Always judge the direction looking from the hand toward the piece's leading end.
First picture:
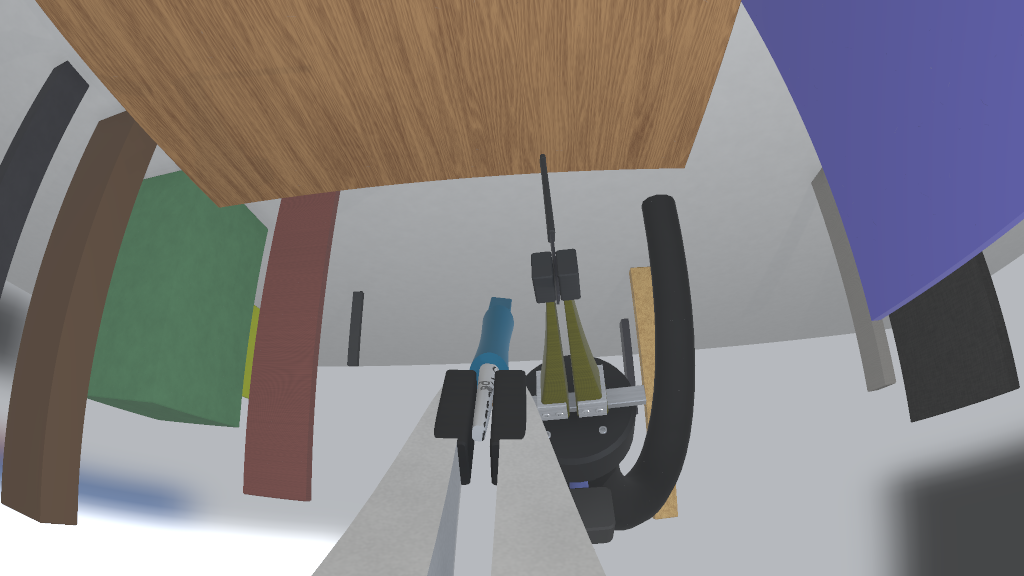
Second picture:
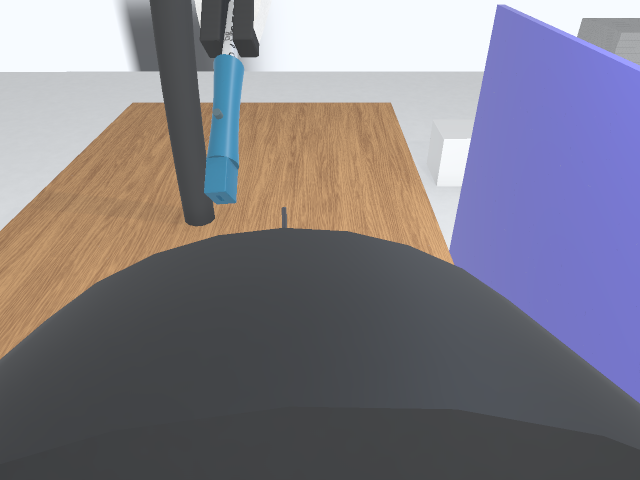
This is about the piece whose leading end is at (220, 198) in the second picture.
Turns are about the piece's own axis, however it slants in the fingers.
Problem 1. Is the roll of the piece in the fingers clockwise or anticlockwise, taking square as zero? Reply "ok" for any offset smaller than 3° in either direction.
Clockwise
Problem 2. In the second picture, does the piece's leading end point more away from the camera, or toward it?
Toward
